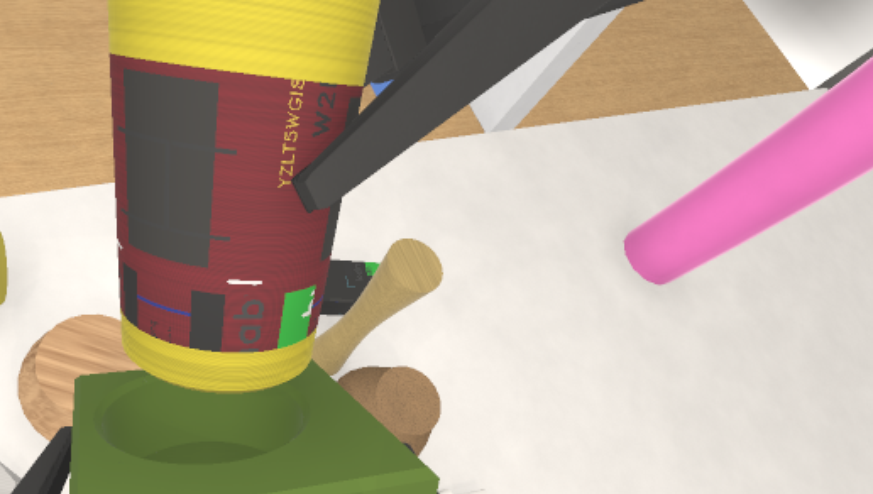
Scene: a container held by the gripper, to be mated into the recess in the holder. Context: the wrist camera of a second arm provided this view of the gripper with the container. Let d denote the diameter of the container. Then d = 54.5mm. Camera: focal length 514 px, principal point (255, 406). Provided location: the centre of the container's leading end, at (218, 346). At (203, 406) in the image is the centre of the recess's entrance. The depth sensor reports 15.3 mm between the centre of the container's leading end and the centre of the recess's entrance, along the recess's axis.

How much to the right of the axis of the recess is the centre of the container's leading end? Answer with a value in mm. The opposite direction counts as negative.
4.6

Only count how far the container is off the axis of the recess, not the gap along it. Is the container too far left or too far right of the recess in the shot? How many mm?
Right, 4.6 mm

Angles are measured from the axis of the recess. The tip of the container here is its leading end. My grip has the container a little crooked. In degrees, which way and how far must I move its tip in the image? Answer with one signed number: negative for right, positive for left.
-5°

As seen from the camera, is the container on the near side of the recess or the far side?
far

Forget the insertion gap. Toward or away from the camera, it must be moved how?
Toward the camera

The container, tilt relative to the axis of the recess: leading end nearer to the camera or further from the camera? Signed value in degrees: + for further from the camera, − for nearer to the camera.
8

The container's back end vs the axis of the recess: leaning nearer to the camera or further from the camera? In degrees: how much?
Nearer, 8 degrees
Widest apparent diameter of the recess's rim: 202 px
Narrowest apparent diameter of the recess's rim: 90 px
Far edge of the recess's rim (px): (204, 369)
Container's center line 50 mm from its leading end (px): (232, 159)
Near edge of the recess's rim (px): (203, 459)
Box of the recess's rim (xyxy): [101, 369, 303, 459]
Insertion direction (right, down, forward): [-0.01, 0.90, 0.44]
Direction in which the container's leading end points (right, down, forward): [-0.11, 0.82, 0.56]
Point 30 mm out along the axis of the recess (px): (200, 304)
